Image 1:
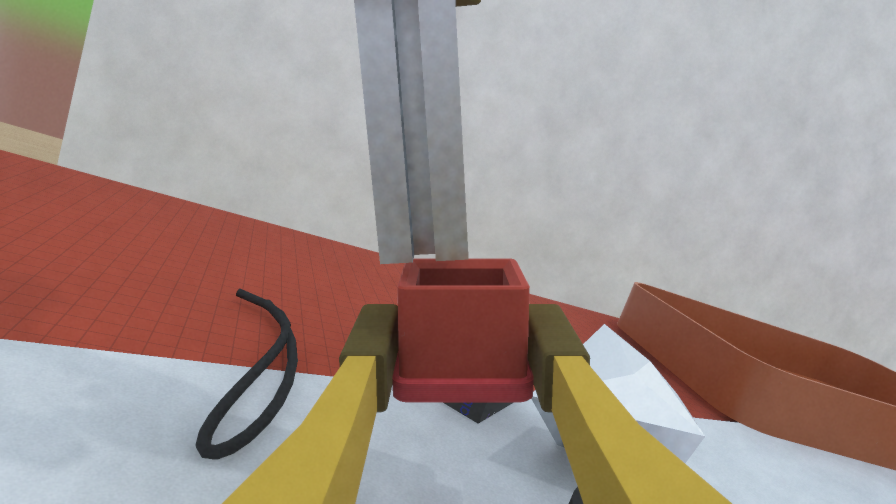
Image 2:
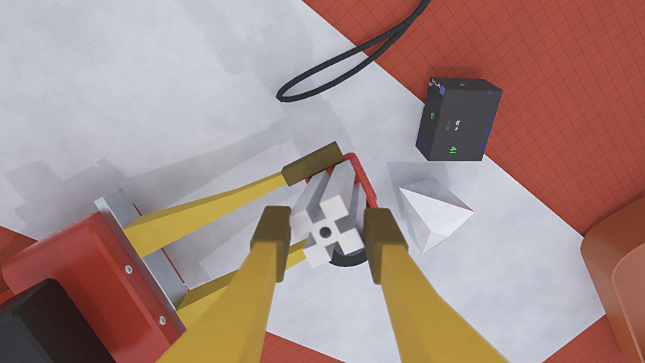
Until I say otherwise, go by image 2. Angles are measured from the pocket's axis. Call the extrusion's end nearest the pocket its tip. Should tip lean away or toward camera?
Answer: toward

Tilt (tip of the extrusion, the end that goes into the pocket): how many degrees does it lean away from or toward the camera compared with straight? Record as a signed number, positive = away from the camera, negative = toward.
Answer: 2°

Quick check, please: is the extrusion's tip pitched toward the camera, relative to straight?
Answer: No

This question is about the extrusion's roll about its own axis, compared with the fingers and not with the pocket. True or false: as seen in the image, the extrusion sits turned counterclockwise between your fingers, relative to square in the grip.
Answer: True

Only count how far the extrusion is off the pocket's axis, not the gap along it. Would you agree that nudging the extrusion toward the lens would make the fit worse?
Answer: Yes

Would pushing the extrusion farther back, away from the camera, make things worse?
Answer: No

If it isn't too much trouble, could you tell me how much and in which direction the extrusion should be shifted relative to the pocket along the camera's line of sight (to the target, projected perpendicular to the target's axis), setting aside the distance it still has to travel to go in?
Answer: 9 mm away from the camera

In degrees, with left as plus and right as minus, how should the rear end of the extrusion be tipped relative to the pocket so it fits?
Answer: -6°
